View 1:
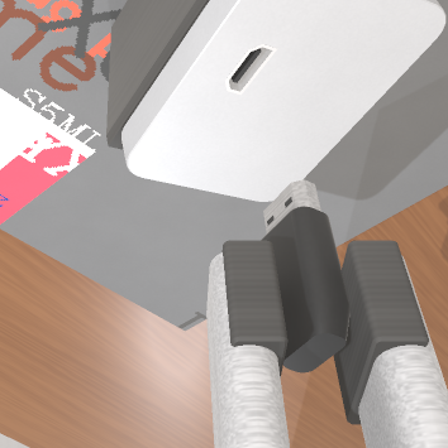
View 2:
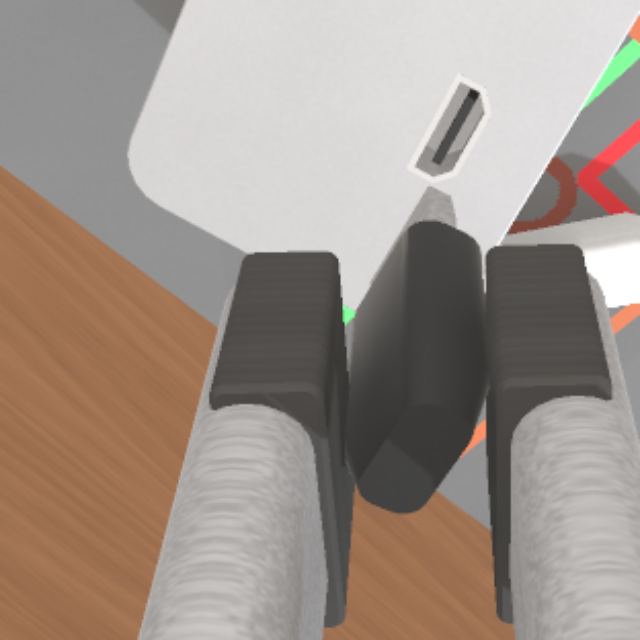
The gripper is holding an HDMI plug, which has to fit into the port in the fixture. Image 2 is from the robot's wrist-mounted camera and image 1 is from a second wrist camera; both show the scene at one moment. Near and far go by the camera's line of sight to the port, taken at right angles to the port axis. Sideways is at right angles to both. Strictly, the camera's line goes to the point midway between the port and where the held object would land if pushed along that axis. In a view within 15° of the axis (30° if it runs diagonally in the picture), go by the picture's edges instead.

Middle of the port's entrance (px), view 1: (247, 68)
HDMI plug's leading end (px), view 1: (285, 199)
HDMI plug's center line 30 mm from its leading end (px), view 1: (308, 323)
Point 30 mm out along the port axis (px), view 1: (283, 160)
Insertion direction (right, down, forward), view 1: [-0.18, -0.70, 0.69]
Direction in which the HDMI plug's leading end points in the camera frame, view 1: [0.00, -0.63, 0.77]
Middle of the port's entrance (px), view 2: (452, 133)
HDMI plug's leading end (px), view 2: (416, 242)
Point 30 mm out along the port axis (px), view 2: (412, 217)
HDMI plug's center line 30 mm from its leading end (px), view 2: (414, 415)
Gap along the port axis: 3.9 cm
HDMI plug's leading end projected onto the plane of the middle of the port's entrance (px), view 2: (469, 125)
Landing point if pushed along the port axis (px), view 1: (238, 73)

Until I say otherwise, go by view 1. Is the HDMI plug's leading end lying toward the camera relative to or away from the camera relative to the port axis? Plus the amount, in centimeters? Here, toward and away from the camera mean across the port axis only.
0.0 cm

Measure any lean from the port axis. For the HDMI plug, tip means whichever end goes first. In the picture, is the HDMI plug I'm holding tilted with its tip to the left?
No

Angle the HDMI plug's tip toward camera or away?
toward

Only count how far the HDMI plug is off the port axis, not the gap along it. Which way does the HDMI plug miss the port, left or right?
left

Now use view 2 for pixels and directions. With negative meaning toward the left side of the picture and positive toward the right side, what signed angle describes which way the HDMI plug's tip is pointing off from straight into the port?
-11.9°
